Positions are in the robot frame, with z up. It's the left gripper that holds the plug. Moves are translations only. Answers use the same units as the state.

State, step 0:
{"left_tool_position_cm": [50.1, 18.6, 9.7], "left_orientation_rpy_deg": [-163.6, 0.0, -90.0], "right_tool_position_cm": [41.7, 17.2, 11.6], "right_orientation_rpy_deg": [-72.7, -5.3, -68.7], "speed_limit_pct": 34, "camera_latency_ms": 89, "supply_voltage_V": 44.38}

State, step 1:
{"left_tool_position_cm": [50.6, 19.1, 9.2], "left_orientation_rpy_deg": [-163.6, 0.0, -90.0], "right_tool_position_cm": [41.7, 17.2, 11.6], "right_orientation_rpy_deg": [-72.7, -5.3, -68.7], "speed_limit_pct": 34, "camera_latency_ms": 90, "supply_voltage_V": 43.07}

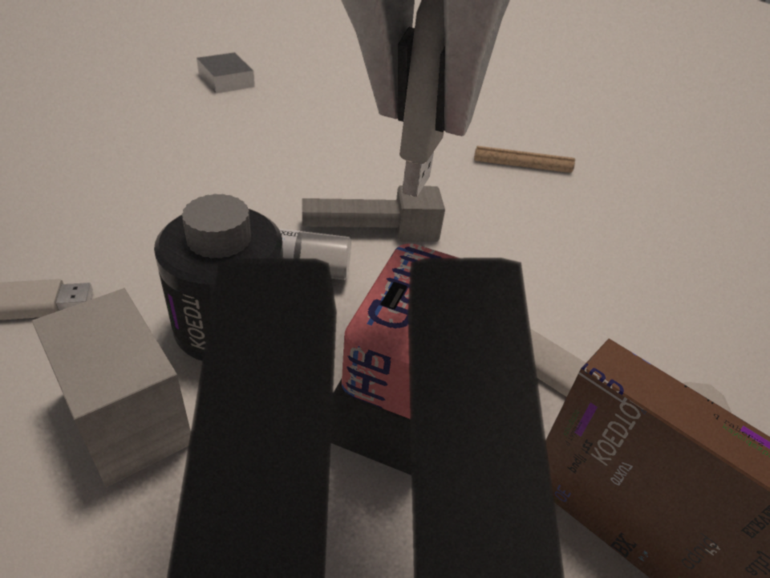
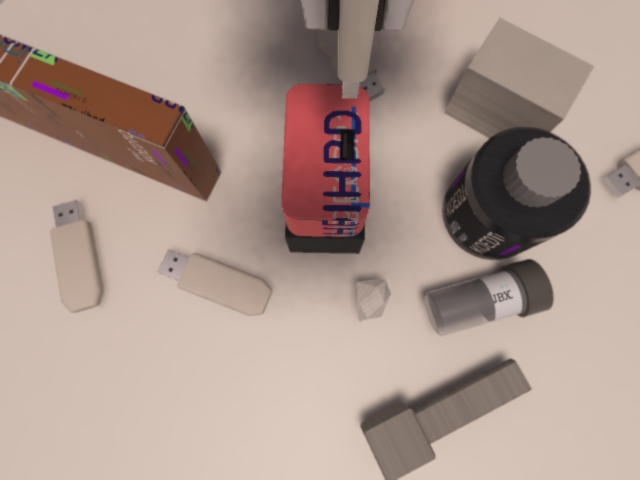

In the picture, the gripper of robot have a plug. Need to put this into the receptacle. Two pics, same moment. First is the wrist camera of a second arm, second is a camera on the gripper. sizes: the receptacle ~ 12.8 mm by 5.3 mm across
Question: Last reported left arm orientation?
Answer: [-163.6, 0.0, -90.0]
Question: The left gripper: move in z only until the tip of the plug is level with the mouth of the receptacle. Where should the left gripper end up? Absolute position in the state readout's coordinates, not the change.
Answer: [50.6, 19.1, 4.9]
